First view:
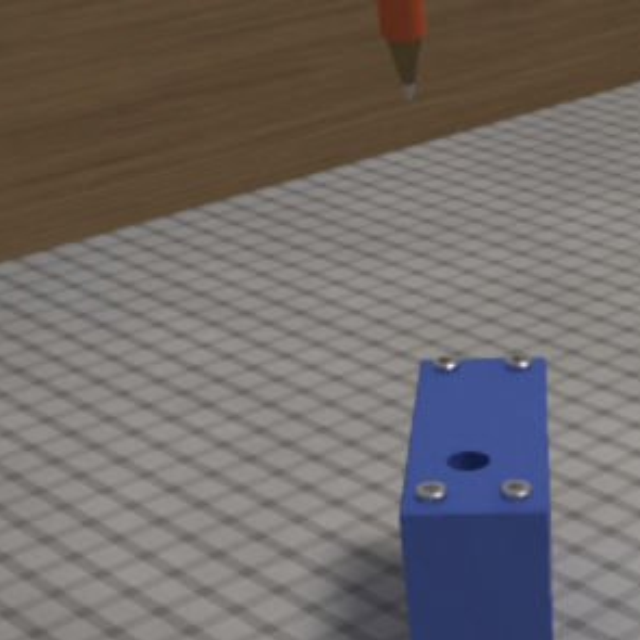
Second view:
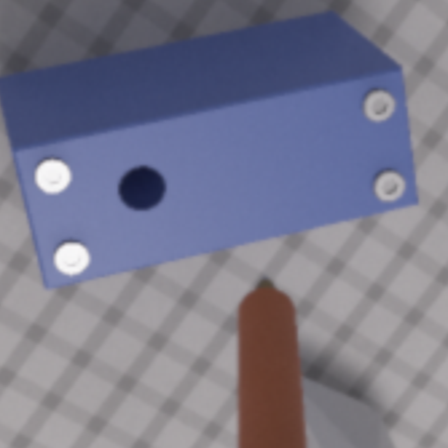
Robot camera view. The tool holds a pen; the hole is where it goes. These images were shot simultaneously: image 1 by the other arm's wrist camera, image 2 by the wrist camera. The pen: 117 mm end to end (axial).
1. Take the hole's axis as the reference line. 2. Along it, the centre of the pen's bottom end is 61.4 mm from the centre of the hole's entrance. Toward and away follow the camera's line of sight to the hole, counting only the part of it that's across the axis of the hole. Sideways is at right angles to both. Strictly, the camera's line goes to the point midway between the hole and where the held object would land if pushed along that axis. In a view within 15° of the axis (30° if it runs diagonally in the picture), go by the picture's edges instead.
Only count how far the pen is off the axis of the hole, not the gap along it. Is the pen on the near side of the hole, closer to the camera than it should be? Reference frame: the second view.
Yes

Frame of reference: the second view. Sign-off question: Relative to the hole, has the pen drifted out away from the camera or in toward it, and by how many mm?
In toward the camera, 4 mm

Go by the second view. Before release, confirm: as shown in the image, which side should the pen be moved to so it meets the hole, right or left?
Left

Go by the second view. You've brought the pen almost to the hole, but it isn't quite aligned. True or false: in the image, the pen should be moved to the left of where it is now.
True

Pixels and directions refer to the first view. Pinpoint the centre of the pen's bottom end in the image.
(409, 98)

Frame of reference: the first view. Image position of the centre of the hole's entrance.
(468, 460)

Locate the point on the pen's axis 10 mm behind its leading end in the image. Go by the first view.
(403, 37)

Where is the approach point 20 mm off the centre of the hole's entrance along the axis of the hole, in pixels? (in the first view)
(461, 357)

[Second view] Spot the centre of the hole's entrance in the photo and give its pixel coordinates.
(142, 188)

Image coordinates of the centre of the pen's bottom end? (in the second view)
(265, 278)

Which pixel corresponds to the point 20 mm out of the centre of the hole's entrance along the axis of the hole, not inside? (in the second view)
(161, 228)

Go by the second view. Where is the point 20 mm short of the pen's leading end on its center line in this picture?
(268, 346)

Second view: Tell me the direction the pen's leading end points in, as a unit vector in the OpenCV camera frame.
[-0.07, -0.42, 0.91]

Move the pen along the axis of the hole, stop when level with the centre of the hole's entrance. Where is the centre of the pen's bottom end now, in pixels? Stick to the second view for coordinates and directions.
(183, 143)

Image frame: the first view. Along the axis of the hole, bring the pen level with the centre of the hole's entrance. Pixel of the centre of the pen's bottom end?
(436, 441)
